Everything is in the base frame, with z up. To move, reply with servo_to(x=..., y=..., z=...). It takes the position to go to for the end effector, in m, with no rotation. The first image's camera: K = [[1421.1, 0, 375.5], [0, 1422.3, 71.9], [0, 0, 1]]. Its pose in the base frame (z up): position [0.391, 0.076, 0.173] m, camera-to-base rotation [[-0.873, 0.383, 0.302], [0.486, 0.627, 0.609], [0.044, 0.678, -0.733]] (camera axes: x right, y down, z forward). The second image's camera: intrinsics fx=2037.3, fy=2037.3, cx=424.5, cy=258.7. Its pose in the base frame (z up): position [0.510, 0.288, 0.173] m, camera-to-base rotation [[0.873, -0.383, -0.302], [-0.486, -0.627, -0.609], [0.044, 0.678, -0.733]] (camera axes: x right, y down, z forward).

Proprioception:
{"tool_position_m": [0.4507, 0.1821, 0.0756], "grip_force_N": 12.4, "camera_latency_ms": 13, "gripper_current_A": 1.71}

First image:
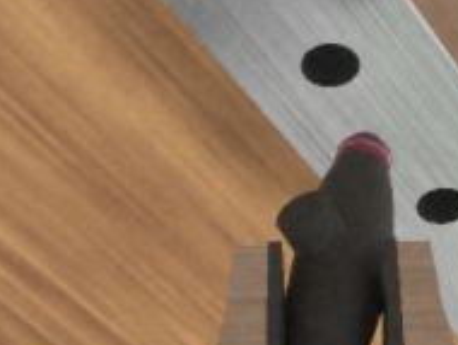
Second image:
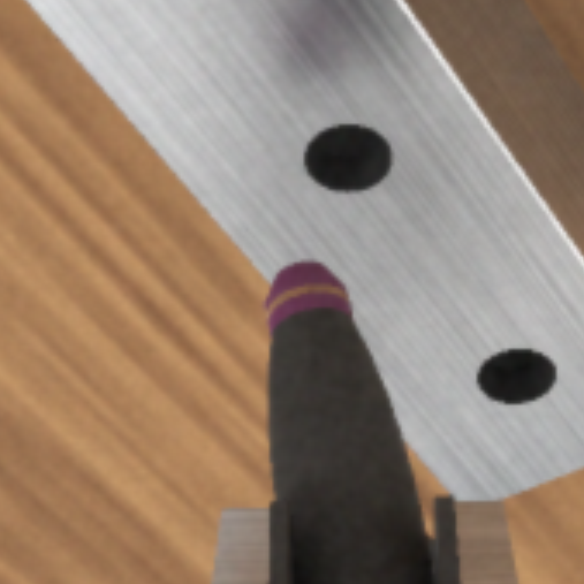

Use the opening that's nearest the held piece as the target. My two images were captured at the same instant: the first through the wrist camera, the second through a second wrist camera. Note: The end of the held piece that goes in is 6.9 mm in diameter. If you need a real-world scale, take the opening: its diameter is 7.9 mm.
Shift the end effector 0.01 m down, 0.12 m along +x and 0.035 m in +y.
servo_to(x=0.5707, y=0.2171, z=0.0656)

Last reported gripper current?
1.71 A

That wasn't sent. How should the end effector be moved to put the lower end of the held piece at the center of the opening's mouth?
servo_to(x=0.4543, y=0.1801, z=0.0604)
